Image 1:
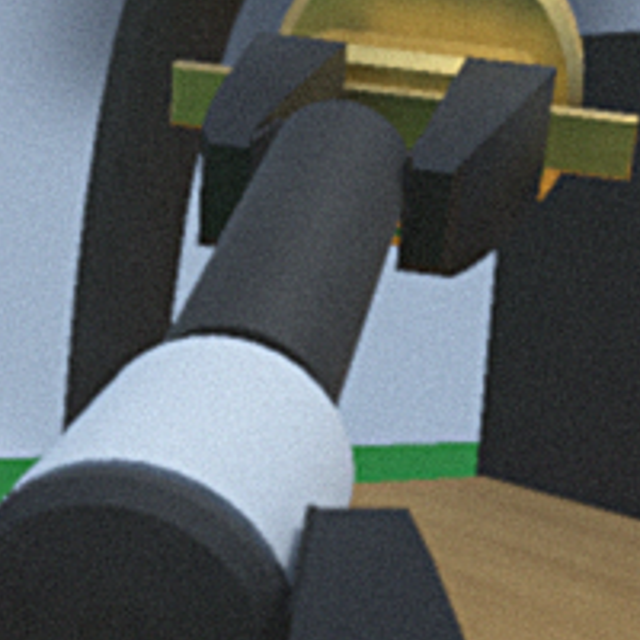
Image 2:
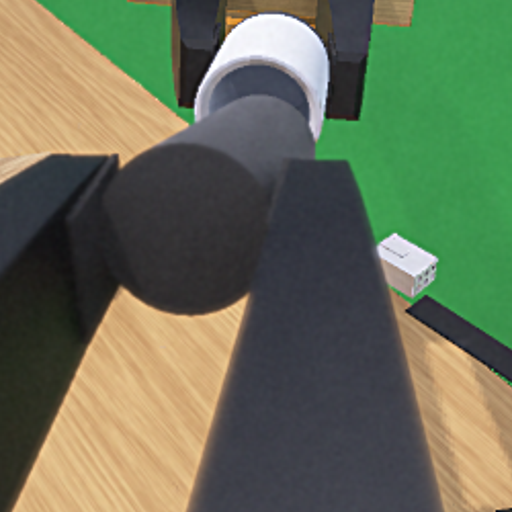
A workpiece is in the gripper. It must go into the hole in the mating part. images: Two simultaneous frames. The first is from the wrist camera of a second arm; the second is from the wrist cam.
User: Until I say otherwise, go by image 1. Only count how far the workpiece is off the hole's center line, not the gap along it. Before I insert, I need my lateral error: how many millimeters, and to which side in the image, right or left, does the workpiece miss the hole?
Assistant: 2.3 mm, left
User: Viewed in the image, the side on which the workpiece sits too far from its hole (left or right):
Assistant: Left
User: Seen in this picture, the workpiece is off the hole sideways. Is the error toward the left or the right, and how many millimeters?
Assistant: Toward the left, 2.3 mm
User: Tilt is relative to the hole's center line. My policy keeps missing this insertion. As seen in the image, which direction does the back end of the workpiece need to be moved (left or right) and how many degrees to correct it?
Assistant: Left, 3 degrees
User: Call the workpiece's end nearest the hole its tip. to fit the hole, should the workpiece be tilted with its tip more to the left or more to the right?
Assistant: right
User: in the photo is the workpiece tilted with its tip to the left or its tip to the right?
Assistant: left
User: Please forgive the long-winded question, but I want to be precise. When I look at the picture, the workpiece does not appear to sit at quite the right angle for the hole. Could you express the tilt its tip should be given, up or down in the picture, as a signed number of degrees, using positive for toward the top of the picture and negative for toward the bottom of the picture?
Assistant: +14°
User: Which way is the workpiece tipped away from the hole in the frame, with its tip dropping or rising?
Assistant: dropping
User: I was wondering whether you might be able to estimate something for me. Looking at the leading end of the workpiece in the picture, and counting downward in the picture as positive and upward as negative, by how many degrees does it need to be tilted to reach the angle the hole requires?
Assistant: -14°
